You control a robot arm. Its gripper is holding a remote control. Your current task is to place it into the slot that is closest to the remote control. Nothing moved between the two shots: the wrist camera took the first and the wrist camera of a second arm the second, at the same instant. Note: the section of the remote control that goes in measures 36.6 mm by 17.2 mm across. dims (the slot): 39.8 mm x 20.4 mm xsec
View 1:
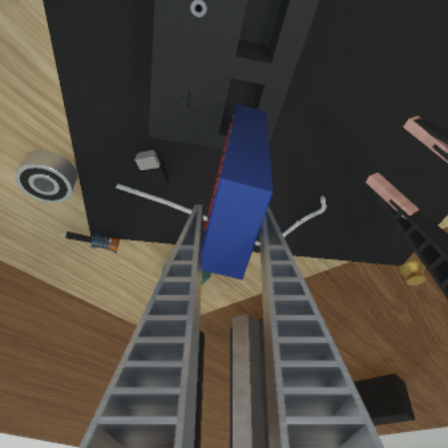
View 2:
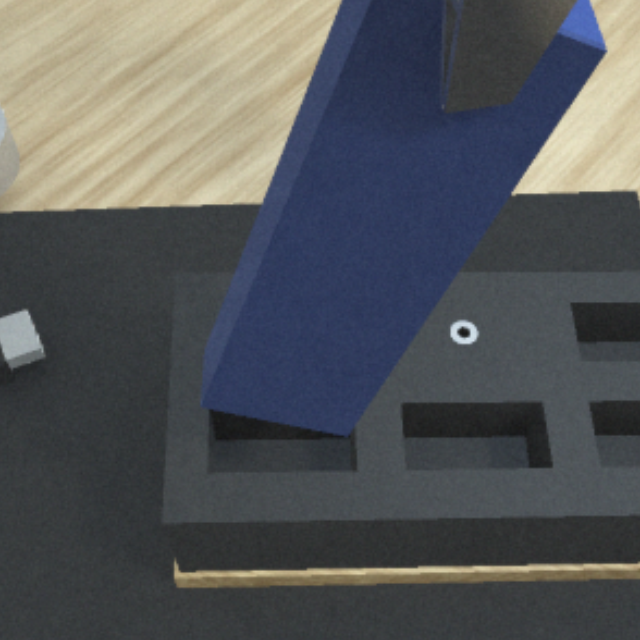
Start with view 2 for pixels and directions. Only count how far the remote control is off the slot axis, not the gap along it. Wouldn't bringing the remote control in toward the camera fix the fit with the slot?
No

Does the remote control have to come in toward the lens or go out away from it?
out

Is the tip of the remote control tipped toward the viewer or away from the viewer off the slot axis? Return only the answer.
Toward

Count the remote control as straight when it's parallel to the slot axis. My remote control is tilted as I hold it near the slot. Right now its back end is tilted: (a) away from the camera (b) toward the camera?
a

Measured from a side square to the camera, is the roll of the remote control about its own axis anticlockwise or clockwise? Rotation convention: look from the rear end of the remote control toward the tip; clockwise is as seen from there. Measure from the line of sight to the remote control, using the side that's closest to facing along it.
Anticlockwise

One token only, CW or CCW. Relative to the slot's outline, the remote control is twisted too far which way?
CW

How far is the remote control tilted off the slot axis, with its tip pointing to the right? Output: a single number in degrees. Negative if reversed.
-19

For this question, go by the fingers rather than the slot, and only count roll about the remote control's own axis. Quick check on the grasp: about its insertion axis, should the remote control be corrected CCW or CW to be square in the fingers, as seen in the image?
CCW

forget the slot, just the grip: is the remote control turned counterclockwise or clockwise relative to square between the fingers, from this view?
clockwise
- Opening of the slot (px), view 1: [240, 111]
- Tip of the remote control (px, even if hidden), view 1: [243, 138]
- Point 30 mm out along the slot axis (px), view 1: [241, 141]
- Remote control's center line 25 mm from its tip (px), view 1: [241, 153]
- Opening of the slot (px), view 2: [282, 437]
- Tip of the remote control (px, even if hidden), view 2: [275, 395]
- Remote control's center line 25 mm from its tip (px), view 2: [310, 329]
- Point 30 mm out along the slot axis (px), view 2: [280, 380]
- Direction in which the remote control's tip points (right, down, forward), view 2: [-0.35, 0.53, 0.77]
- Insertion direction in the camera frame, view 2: [-0.04, 0.44, 0.90]
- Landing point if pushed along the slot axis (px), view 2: [277, 442]
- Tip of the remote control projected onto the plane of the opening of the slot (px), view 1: [242, 113]

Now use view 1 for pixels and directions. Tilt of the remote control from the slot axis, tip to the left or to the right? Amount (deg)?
3° right
